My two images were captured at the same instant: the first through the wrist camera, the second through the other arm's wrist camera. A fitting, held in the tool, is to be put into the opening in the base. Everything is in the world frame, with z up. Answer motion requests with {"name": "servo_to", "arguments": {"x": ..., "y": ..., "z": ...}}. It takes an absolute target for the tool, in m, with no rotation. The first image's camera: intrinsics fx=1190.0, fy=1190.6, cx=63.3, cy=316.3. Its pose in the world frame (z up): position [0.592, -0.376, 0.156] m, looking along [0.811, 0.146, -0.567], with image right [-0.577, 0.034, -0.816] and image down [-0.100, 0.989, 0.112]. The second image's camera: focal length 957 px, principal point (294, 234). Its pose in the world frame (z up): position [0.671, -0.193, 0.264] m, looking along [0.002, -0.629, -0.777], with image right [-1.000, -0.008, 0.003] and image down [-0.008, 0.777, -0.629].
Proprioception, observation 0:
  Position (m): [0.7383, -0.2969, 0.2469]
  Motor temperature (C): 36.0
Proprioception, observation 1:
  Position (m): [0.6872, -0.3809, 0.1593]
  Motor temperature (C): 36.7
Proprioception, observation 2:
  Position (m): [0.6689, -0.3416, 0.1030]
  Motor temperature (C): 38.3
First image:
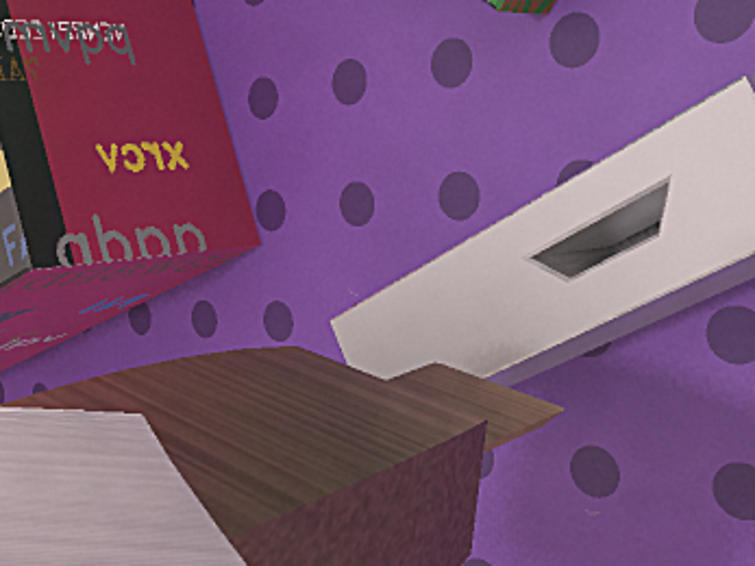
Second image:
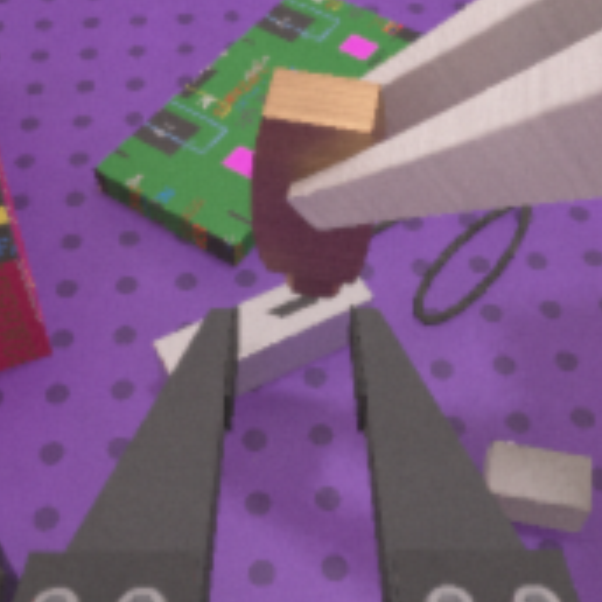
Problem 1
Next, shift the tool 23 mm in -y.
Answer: {"name": "servo_to", "arguments": {"x": 0.6689, "y": -0.3646, "z": 0.1030}}
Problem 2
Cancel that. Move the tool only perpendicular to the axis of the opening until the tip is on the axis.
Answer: {"name": "servo_to", "arguments": {"x": 0.6732, "y": -0.3560, "z": 0.1030}}
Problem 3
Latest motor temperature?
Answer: 38.3 C
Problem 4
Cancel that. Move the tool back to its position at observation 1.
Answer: {"name": "servo_to", "arguments": {"x": 0.6872, "y": -0.3809, "z": 0.1593}}
